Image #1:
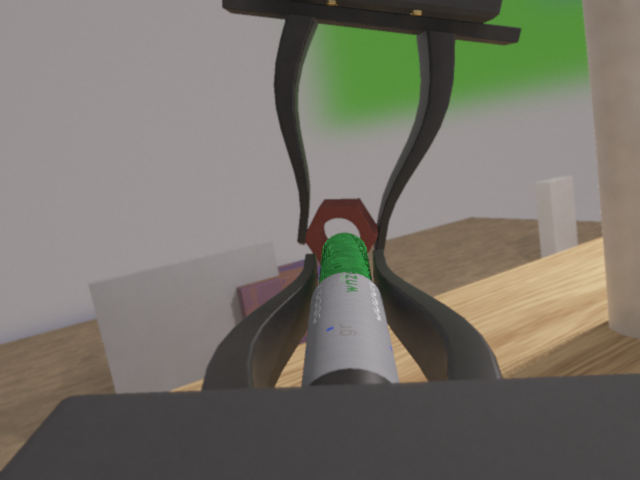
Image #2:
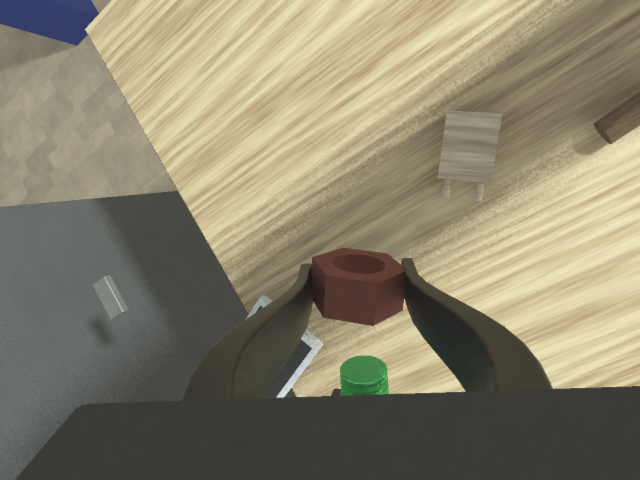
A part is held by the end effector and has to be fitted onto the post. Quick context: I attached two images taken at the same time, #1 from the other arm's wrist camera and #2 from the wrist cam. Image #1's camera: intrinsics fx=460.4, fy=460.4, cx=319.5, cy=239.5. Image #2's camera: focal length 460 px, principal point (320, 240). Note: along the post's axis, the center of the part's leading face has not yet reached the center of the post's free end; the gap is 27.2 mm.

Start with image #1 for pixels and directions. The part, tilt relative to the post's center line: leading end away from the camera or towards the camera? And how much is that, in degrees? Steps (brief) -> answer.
Leading end at (339, 238)
10 mm back along its center line: (341, 232)
If it were straight, that would be at (339, 232)
The difference has a component of 0.4 px away from the camera
At about 1.86 px/mm, that's 0.4 / 1.86 = 0.2 mm
Its back end leans asin(0.2 / 10) = 1° that way, so its leading end points towards the camera
=> 1° towards

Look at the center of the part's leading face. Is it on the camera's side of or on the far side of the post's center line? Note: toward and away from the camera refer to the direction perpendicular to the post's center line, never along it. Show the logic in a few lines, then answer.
Image #1: leading end at (339, 238), post at (344, 253)
Image #2: leading end at (355, 303), post at (363, 367)
Let g be the gap along the axis, d the offset away from image #1's camera, and s the offset to the right in image #1
s ≈ -2.1 mm
In image #1 it looks 7.3 mm out along the axis: 0.35 g - 0.94 d - 0.01 s = 7.3
In image #2 it looks 24.3 mm out along the axis: 0.83 g + 0.54 d - 0.09 s = 24.3
Solving: g = 27.4 mm, d = 2.5 mm
=> far side

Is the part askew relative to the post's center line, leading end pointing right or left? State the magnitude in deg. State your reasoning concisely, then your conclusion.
Leading end at (339, 238)
10 mm back along its center line: (341, 232)
If it were straight, that would be at (339, 232)
The difference has a component of 2.7 px right
At about 1.96 px/mm, that's 2.7 / 1.96 = 1.4 mm
Its back end leans asin(1.4 / 10) = 8° that way, so its leading end points left
=> 8° left
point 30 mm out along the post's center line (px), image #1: (343, 231)
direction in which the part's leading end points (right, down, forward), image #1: [-0.17, 0.31, -0.94]
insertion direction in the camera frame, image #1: [-0.03, 0.33, -0.94]
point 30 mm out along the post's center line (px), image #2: (359, 300)
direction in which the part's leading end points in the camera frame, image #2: [-0.06, 0.95, 0.31]
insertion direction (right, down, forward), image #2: [0.08, 0.95, 0.30]
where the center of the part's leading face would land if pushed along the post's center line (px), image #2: (359, 363)
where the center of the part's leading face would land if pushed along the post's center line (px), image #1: (339, 258)
